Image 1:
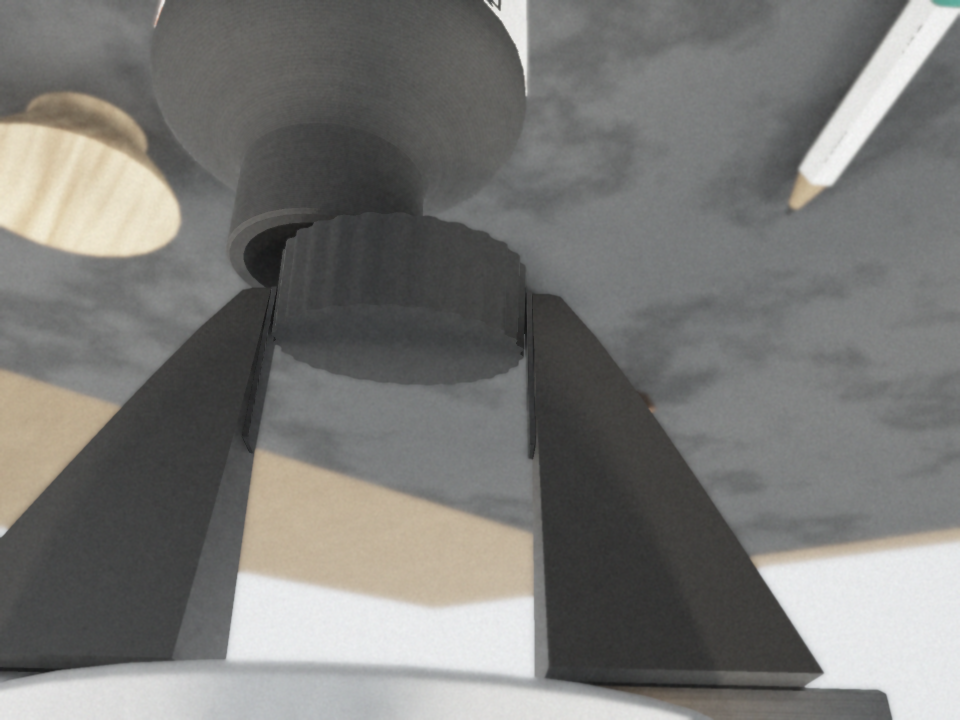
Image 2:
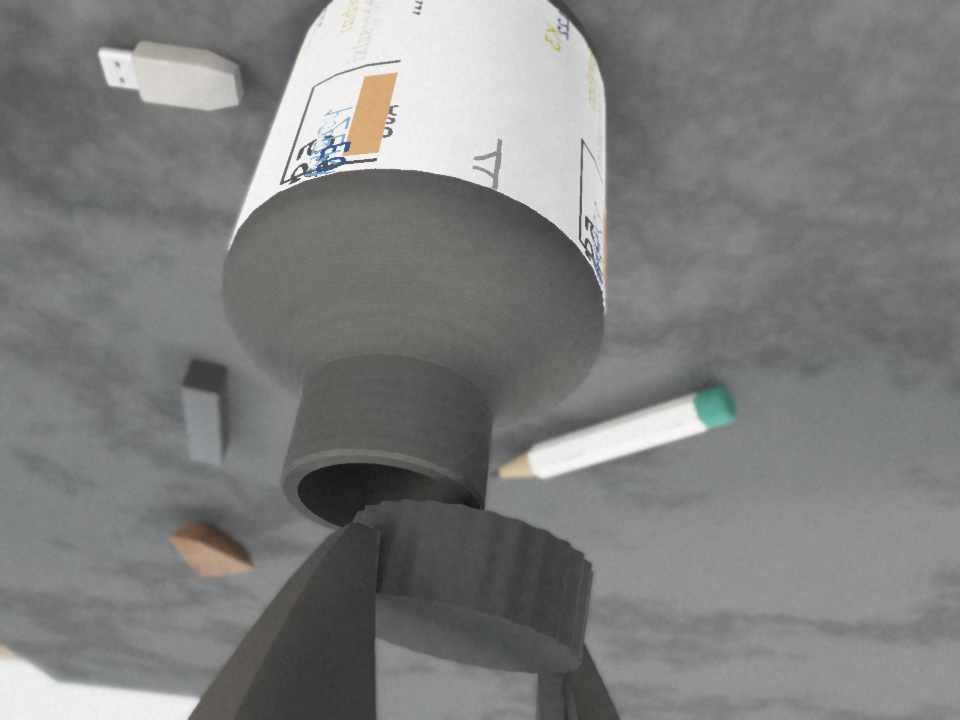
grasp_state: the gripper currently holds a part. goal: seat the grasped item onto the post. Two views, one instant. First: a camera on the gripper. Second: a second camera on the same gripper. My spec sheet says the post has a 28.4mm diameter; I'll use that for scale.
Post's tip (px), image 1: [323, 268]
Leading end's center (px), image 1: [405, 270]
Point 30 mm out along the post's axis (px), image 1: [300, 461]
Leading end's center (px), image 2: [471, 550]
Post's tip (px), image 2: [381, 503]
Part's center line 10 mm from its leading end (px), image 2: [456, 622]
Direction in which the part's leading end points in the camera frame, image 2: [0.21, -0.83, 0.51]
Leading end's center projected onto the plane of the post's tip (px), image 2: [474, 527]
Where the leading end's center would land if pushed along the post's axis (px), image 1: [407, 249]
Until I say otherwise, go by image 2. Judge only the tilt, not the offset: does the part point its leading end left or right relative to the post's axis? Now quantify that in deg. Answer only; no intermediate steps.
Right, 6.3°
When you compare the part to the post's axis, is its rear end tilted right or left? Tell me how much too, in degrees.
Left, 6.3°
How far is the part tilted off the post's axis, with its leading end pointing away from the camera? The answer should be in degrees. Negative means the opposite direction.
-4.9
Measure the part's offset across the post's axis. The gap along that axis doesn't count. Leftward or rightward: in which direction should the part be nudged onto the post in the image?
Leftward
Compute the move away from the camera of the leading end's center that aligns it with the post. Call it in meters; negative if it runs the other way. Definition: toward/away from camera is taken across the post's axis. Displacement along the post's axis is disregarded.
-0.0040
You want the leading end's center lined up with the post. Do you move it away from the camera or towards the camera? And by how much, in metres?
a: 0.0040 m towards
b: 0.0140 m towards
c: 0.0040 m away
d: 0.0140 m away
a
